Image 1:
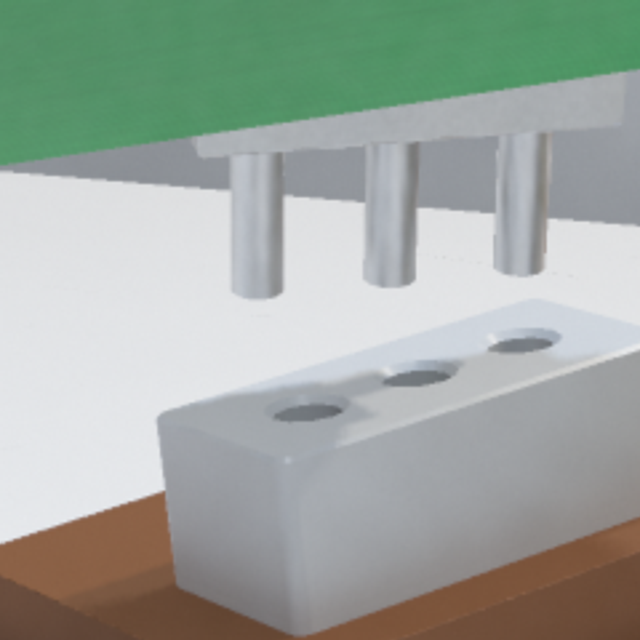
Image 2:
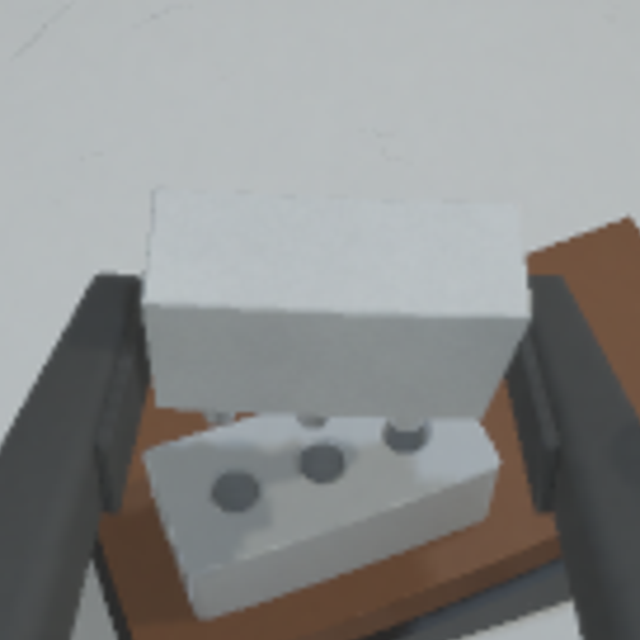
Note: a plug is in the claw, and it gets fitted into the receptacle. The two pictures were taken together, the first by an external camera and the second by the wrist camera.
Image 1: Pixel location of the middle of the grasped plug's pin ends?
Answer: (389, 277)
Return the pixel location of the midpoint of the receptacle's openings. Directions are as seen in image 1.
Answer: (415, 373)
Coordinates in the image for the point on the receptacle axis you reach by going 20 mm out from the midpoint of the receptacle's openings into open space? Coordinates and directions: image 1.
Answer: (395, 148)
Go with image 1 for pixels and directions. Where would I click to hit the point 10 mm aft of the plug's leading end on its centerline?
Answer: (392, 169)
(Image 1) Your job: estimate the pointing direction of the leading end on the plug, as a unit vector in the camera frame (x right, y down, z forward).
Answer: [-0.03, 0.81, 0.59]
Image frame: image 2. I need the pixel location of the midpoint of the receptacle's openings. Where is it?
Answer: (321, 460)
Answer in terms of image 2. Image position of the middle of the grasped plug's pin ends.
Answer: (312, 412)
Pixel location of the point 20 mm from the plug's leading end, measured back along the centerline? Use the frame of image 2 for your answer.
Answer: (323, 346)
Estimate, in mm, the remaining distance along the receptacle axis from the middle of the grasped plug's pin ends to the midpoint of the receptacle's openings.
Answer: 8.3 mm
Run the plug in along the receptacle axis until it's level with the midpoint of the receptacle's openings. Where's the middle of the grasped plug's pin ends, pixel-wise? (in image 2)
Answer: (313, 445)
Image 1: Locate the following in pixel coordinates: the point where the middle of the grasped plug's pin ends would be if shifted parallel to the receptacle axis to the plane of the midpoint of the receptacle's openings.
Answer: (397, 368)
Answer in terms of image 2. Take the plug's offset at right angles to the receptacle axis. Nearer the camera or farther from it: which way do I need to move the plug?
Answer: Nearer the camera.
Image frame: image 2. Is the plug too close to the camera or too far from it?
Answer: Too far
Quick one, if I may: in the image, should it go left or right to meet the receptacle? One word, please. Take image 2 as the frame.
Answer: right
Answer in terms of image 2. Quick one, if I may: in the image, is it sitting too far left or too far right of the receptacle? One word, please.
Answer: left
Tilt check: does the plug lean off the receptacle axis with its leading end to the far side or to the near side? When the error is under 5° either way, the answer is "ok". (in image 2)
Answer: Far side
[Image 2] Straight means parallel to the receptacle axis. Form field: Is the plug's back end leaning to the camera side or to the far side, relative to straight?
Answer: The back end leans 9.8° to the camera side.
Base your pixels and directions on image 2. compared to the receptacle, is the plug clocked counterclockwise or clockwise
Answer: clockwise
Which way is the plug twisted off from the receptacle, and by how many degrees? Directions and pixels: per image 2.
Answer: Clockwise, 22.0°
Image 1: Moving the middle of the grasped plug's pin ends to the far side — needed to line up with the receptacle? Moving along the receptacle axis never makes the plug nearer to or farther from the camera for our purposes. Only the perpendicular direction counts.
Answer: No
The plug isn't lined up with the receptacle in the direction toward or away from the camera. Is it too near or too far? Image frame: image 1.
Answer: Too far
